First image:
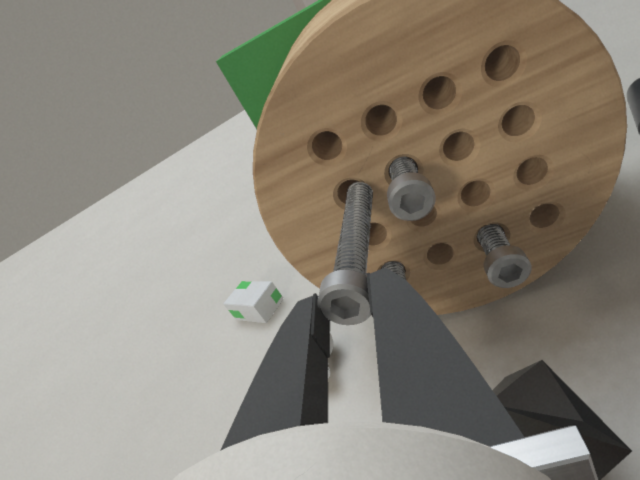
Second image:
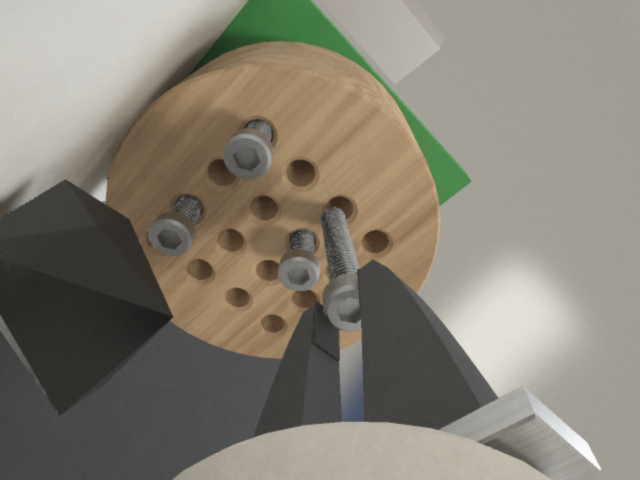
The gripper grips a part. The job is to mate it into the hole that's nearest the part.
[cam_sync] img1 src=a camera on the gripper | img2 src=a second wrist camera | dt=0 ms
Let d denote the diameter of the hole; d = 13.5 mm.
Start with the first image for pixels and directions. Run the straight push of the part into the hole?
Not yet. Swing the part's tail end 6° to the right, pivoting on its tip. Move the part 4 mm to the left and 2 mm further from the camera. Then push it straight in.
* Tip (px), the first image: (360, 192)
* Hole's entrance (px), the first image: (351, 194)
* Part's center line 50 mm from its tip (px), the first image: (351, 259)
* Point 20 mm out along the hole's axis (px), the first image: (352, 216)
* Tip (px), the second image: (332, 218)
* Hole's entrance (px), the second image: (339, 210)
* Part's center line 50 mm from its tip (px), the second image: (344, 271)
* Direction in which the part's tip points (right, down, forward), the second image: [-0.06, -0.44, 0.89]
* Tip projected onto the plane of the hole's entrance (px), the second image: (332, 216)
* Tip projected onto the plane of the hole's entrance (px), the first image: (360, 190)

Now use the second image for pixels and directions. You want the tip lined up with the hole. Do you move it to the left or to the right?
Right
